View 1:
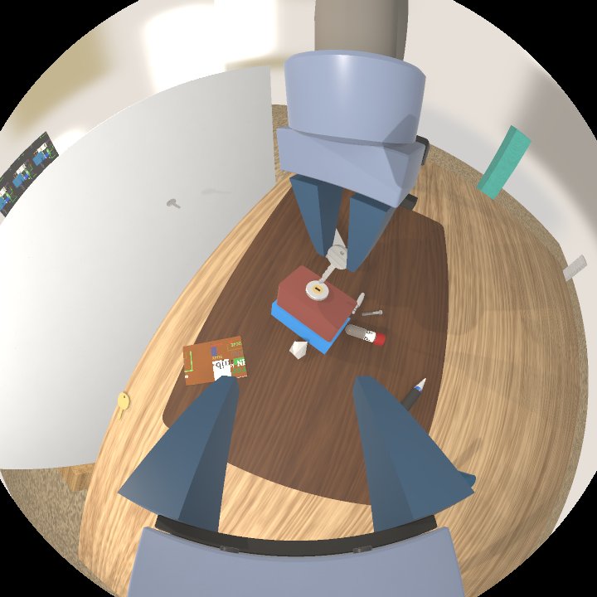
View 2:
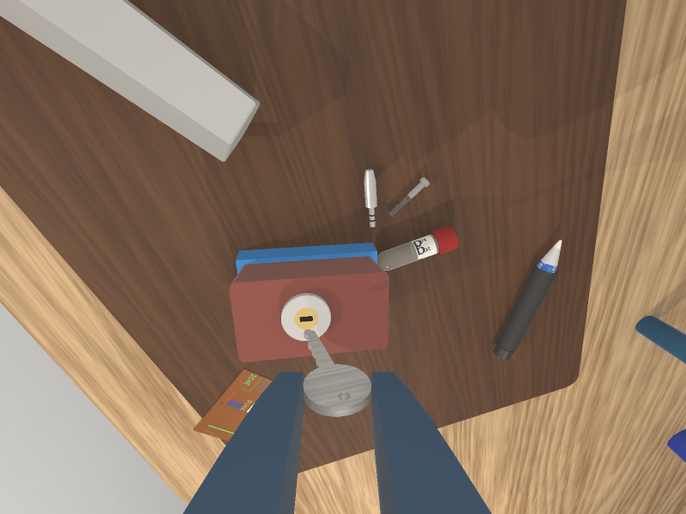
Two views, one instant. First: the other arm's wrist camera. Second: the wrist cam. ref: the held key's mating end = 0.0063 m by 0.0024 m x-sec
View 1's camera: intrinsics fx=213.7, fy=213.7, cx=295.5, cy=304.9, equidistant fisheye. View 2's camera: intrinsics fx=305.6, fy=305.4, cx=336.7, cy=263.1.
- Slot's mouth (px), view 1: (317, 289)
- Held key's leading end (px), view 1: (319, 282)
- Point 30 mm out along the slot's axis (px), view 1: (324, 270)
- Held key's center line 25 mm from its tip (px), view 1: (330, 269)
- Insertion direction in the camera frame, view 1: [-0.15, 0.56, 0.82]
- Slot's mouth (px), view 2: (306, 318)
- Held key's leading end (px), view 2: (307, 331)
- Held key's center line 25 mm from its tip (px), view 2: (321, 358)
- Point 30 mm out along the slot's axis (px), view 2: (308, 349)
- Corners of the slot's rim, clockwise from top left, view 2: (299, 316), (312, 315), (312, 320), (300, 322)
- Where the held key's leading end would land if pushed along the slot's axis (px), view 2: (306, 320)
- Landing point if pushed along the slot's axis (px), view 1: (317, 289)

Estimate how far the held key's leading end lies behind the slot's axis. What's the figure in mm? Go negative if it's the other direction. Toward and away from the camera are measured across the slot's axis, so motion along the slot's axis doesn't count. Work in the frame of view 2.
1

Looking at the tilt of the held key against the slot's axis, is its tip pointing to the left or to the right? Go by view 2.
Left

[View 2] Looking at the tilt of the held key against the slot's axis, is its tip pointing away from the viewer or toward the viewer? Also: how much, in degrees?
0°

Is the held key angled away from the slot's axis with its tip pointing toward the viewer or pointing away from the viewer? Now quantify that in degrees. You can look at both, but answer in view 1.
3° away
